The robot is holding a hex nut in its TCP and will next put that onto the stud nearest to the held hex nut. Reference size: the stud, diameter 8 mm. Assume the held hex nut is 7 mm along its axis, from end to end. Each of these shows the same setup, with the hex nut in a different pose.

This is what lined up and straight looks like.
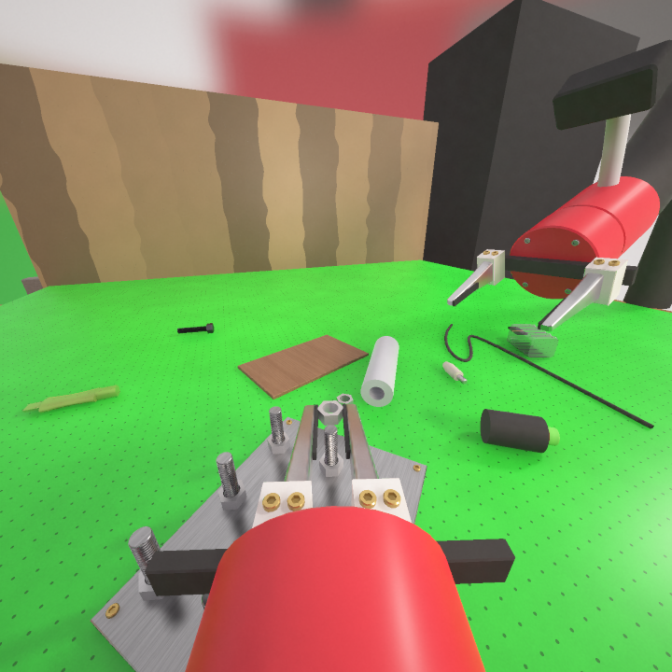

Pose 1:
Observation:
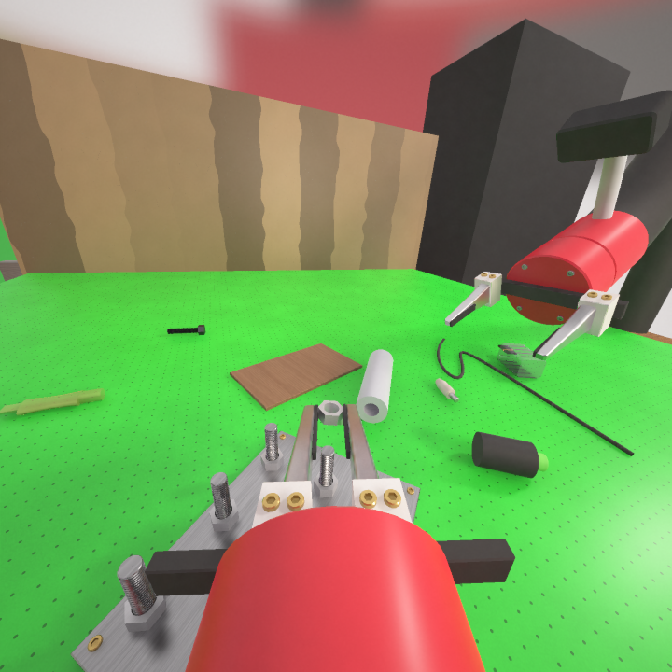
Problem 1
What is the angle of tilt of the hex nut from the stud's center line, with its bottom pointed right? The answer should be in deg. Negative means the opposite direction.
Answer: -4

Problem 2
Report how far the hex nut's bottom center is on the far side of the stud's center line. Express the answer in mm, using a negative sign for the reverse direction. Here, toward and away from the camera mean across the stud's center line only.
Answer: 5.9
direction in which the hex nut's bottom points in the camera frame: [-0.14, 0.91, 0.39]
